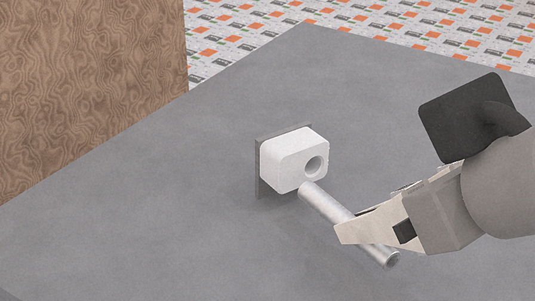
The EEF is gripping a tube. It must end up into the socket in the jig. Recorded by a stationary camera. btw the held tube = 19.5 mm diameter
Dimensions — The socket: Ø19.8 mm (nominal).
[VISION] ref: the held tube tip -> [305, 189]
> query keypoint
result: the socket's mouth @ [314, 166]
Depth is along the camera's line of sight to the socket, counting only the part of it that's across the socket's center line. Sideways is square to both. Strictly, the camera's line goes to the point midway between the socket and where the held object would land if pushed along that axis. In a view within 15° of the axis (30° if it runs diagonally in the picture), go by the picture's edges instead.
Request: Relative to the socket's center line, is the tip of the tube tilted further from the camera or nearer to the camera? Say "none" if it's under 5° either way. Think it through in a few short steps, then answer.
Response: If it were straight, the tube would be seen about 51° from end-on
It's seen about 53° from end-on
Its rear end leans 53 - 51 = 2° further from the camera, so its tip points nearer to the camera
So: none
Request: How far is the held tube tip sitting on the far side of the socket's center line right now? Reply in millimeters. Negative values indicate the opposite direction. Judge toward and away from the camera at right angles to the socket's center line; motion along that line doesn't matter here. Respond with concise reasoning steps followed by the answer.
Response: Tip at [305, 189], socket at [314, 166]
Gap along the axis ≈ 21.3 mm
Pushed straight in, it lands at [292, 178]
Its miss has a component of 10.2 px nearer to the camera
Scale that way ≈ 0.68 px/mm
Offset = 10.2 / 0.68 = 15.0 mm
So: -15.0
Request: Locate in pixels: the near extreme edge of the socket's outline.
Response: [309, 162]
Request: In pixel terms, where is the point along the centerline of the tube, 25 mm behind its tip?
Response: [323, 204]
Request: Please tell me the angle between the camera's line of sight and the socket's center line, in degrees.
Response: 50
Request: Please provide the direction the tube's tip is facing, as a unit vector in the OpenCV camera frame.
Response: [-0.58, -0.47, 0.67]
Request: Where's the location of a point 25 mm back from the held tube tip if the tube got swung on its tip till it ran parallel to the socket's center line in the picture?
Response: [322, 203]
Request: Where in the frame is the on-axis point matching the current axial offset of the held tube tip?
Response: [328, 177]
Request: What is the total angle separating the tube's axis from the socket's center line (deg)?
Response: 2
